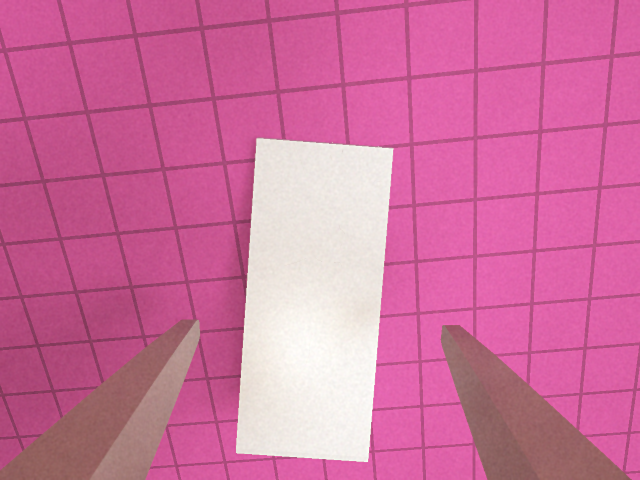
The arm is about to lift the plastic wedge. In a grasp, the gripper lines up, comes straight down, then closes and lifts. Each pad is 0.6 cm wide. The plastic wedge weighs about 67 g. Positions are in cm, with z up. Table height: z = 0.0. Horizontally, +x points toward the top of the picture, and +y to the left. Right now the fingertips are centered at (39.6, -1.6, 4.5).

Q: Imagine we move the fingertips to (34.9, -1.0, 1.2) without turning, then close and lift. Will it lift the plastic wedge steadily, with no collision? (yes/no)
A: yes

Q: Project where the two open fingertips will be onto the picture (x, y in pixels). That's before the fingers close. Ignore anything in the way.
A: (217, 396) and (393, 400)

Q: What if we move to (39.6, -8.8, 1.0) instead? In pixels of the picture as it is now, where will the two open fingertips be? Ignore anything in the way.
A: (441, 275) and (634, 279)

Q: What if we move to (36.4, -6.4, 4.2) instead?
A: (374, 420) and (594, 425)

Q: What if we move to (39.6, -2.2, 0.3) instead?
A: (247, 266) and (431, 270)

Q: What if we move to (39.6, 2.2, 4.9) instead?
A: (47, 334) and (295, 339)

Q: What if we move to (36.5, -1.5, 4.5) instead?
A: (204, 422) and (427, 427)

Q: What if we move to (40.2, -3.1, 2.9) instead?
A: (260, 282) and (480, 287)

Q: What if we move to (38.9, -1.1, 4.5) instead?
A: (182, 351) and (419, 356)
